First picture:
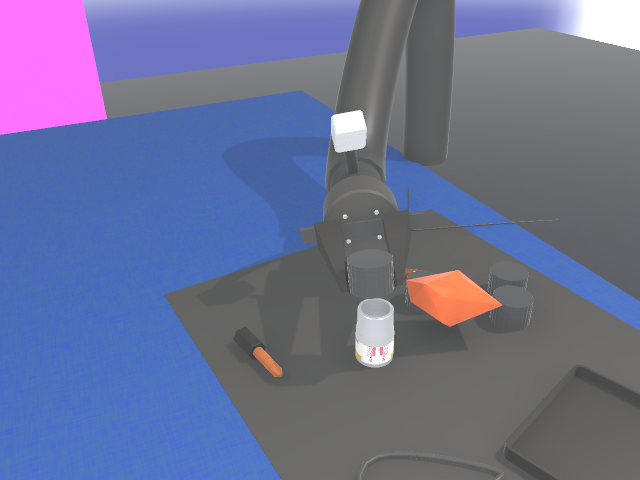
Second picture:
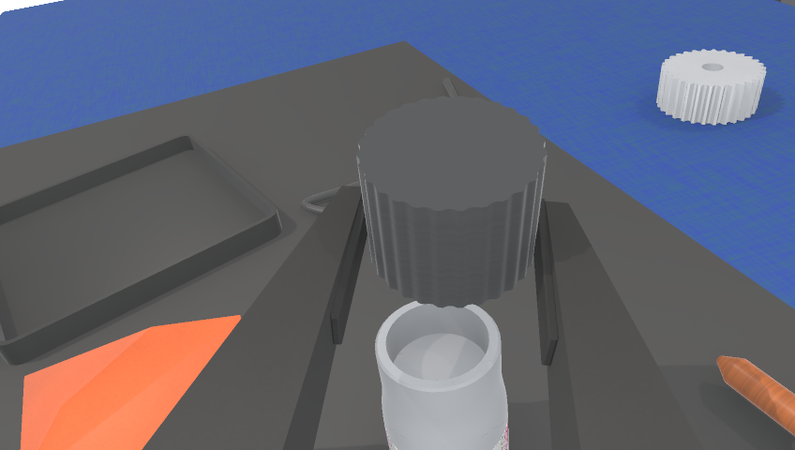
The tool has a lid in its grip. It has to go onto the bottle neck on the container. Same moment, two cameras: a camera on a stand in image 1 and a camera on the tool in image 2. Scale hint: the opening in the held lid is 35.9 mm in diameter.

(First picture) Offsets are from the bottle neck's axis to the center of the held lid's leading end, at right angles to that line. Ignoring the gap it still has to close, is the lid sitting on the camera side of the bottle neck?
Yes
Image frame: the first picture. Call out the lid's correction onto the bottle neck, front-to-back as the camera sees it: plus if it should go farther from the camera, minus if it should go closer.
+7 mm
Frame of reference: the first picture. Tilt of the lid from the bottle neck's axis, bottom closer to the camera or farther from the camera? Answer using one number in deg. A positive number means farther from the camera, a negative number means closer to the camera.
-7
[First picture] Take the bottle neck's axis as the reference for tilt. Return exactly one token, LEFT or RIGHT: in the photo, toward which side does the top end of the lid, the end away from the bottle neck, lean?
LEFT
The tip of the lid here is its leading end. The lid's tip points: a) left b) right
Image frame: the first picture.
b
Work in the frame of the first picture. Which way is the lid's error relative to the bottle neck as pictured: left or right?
Left
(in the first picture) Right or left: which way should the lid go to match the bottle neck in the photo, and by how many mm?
Right, 4 mm
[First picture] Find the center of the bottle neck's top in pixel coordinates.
(375, 308)
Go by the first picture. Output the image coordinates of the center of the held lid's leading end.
(371, 288)
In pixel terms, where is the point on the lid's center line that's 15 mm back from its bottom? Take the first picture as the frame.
(370, 273)
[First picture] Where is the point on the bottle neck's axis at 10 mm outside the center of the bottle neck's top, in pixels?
(376, 299)
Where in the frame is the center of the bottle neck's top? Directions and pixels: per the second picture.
(437, 338)
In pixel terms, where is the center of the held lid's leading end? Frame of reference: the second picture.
(451, 243)
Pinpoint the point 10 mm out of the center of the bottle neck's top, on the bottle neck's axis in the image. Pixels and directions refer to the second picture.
(434, 312)
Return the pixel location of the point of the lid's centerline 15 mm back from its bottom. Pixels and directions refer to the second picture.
(450, 198)
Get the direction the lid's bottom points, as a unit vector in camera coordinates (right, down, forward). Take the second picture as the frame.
[0.07, 0.72, 0.69]
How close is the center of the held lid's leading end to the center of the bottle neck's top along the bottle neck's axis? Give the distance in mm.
27 mm
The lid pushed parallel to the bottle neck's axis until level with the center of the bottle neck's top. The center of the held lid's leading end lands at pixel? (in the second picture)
(457, 321)
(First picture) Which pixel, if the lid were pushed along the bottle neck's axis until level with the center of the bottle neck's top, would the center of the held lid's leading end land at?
(370, 312)
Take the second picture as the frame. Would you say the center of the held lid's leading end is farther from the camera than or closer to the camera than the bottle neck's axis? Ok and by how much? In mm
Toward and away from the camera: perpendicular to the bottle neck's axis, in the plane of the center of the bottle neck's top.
6 mm farther
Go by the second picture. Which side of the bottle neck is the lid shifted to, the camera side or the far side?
The far side, 6 mm.
